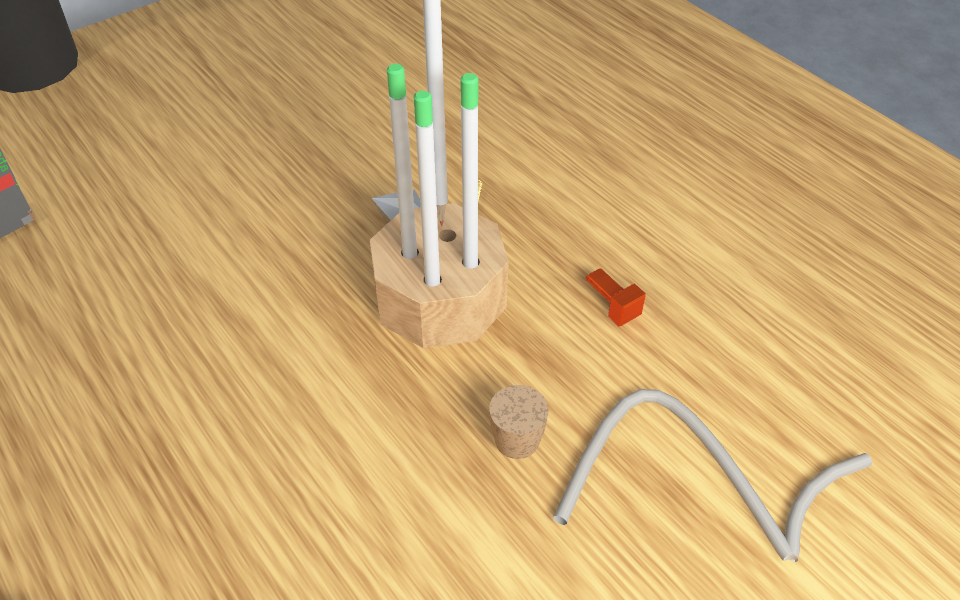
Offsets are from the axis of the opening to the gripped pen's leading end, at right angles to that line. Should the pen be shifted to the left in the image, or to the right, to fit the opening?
It should be shifted to the right.
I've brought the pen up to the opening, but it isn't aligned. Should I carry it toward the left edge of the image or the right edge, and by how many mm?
The right edge, 2.9 mm
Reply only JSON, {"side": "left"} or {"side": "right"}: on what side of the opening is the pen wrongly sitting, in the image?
{"side": "left"}
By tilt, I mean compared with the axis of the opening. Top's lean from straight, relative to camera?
1.9° away from the camera.
